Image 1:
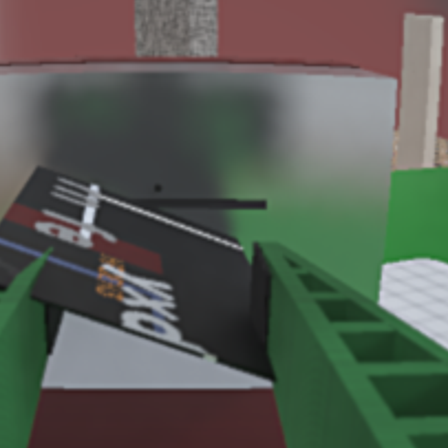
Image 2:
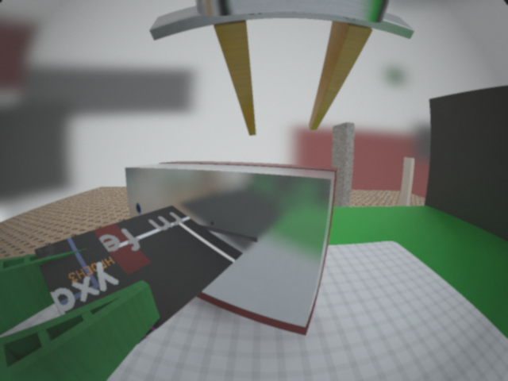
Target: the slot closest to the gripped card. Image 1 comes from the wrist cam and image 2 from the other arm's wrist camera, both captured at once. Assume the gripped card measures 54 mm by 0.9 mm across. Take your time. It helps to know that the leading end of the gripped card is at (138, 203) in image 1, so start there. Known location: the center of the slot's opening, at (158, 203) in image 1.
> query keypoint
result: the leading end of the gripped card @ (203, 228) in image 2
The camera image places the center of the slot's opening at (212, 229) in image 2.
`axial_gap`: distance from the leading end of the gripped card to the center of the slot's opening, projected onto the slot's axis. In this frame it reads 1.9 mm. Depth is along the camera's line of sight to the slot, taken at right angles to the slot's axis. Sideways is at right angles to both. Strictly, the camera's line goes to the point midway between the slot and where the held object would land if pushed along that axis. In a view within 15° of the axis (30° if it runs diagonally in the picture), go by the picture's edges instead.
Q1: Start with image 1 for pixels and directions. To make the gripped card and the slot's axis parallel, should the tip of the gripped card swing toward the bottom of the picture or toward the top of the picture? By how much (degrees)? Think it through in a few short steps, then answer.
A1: Tip at (138, 203)
50 mm back along its center line: (141, 262)
If it were straight, that would be at (131, 266)
The difference has a component of 4.7 px toward the top of the picture
At about 5.04 px/mm, that's 4.7 / 5.04 = 0.9 mm
Its back end leans asin(0.9 / 50) = 1° that way, so its tip points toward the bottom of the picture
=> Up, 1°
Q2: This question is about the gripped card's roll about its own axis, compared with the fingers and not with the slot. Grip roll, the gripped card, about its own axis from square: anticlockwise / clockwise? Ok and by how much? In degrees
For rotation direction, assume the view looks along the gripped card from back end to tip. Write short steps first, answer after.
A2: Across its tip, its midline runs from (42, 168) to (231, 237)
Square in the fingers, that would run from (36, 204) to (239, 202)
So it's rolled about 21° clockwise
=> Clockwise, 21°
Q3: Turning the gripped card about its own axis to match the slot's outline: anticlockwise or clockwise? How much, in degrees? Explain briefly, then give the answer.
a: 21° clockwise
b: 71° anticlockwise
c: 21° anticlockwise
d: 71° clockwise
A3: Across its tip, its midline runs from (42, 168) to (231, 237)
Matched to the slot, that would run from (36, 204) to (239, 202)
So it's rolled about 21° clockwise
=> c
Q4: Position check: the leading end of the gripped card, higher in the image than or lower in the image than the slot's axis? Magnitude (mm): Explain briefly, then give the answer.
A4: Tip at (138, 203), slot at (158, 203)
Gap along the axis ≈ 1.9 mm
Pushed straight in, it lands at (138, 201)
Its miss has a component of 2.5 px toward the top of the picture
Scale that way ≈ 3.81 px/mm
Offset = 2.5 / 3.81 = 0.7 mm
=> Higher, 0.7 mm
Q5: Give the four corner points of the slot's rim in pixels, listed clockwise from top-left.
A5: (49, 199), (267, 199), (266, 209), (49, 209)
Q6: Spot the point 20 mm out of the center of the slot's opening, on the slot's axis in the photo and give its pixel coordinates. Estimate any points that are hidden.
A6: (158, 224)
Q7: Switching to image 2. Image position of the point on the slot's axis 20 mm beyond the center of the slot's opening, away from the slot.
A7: (189, 242)
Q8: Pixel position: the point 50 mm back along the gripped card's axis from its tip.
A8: (131, 264)
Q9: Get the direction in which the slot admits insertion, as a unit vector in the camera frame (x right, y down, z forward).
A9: [0.43, -0.18, 0.88]
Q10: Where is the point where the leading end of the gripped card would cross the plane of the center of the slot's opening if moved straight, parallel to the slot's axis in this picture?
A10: (205, 227)
